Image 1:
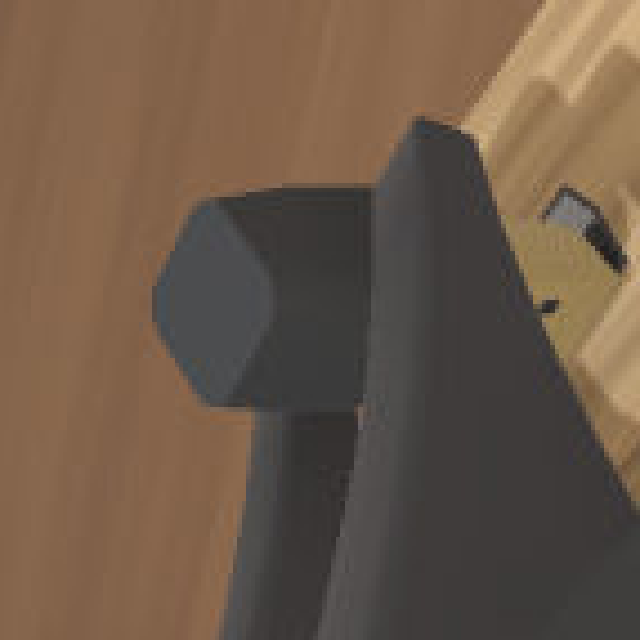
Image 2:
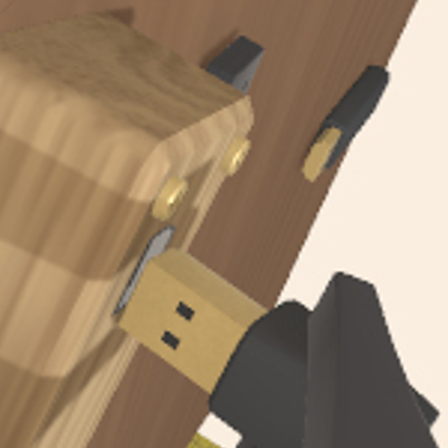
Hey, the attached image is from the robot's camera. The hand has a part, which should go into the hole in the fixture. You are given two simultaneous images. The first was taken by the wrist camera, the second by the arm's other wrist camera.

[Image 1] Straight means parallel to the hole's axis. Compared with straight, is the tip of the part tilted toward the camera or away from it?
The tip is tilted 7° away from the camera.

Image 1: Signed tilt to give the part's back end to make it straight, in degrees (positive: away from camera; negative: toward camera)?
+7°

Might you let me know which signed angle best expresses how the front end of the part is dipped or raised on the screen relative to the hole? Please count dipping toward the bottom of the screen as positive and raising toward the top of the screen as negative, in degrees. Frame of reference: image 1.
-6°

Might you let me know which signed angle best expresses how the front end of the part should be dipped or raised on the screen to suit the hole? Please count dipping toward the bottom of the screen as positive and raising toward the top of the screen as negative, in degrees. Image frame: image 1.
+6°

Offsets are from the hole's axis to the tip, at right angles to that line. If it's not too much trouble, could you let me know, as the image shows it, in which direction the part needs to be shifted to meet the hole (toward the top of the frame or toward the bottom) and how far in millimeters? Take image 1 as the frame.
Toward the top of the frame, 2 mm

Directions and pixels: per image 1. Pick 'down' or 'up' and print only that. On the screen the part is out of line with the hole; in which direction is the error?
down

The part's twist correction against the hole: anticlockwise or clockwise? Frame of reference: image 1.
The twist correction is clockwise.

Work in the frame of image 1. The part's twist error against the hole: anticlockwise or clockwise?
The twist error is anticlockwise.

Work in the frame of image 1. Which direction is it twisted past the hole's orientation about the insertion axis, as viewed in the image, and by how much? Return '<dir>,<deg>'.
counterclockwise,5

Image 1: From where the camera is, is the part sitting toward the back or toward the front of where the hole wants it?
front

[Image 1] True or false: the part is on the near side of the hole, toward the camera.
True
